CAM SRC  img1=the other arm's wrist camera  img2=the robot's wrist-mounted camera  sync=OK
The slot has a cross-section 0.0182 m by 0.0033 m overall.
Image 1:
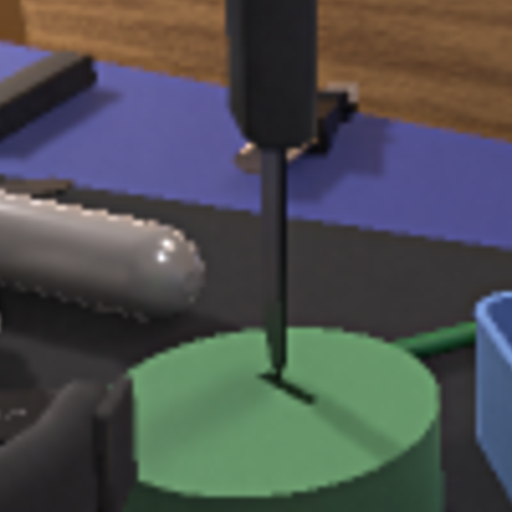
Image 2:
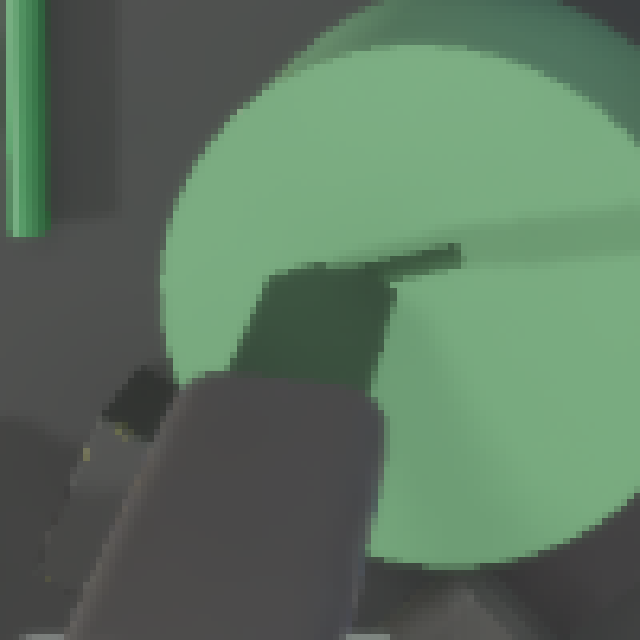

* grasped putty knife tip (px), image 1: (275, 371)
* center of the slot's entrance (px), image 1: (287, 387)
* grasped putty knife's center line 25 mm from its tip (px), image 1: (274, 270)
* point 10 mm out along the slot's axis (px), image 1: (283, 345)
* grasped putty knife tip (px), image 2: (339, 268)
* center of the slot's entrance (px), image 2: (394, 269)
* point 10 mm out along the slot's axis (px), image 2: (377, 296)
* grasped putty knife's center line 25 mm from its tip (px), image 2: (315, 333)
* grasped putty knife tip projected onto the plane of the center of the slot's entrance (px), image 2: (340, 266)
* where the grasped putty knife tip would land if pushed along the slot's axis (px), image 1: (275, 374)
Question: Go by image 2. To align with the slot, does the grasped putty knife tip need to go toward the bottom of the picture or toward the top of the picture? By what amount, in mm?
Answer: 1 mm down
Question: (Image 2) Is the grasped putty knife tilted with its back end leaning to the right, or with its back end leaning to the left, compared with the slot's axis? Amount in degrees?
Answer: 8° right
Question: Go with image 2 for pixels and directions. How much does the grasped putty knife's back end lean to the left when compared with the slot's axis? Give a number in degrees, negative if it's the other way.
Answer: -8
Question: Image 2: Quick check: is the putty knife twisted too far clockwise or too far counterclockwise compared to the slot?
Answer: clockwise
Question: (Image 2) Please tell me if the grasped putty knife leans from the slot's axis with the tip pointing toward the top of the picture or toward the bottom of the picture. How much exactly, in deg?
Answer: 1° down
